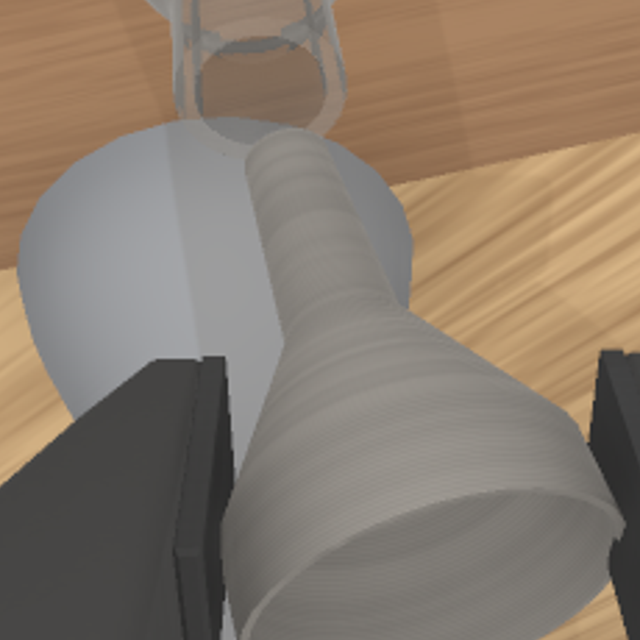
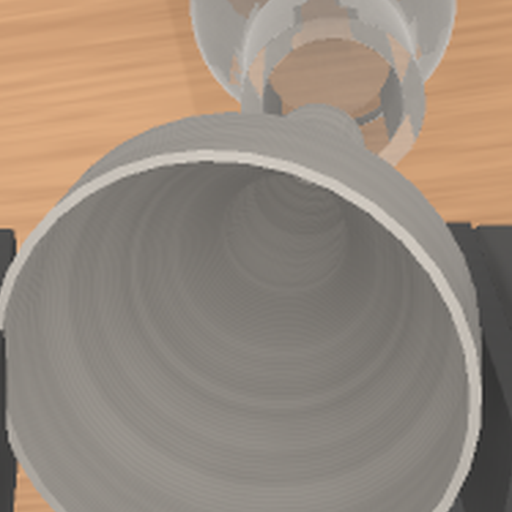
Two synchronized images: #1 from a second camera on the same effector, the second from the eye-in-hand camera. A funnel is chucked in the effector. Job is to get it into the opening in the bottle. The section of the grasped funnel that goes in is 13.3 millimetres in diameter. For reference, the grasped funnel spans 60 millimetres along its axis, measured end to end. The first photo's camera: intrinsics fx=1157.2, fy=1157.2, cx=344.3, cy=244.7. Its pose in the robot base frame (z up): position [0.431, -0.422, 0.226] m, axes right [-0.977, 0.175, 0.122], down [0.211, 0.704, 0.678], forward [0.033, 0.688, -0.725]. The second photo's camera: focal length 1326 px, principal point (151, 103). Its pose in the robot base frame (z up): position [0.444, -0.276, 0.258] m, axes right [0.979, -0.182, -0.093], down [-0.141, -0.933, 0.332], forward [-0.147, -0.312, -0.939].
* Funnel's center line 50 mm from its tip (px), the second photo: (248, 328)
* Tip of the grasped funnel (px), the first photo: (286, 161)
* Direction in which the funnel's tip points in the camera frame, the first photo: [-0.26, -0.71, 0.66]
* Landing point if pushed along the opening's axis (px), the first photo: (276, 91)

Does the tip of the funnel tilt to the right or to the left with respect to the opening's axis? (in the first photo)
Left

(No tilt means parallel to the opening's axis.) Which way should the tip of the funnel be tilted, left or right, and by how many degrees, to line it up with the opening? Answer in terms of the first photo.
Right, 8 degrees
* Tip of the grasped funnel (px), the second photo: (318, 147)
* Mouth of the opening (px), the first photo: (261, 92)
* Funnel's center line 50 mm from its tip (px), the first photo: (404, 506)

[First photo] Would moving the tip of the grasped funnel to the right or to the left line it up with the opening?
Left

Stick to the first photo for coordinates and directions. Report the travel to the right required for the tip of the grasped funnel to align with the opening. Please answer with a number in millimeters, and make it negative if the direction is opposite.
-2
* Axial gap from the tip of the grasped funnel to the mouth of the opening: 15 mm
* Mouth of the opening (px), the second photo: (332, 105)
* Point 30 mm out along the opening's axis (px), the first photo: (279, 245)
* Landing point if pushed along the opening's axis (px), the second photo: (315, 104)

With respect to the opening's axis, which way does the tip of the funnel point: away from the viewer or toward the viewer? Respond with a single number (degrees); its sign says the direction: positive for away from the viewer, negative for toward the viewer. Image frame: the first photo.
-4

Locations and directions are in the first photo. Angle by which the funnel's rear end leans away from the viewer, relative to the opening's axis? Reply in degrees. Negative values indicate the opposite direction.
+4
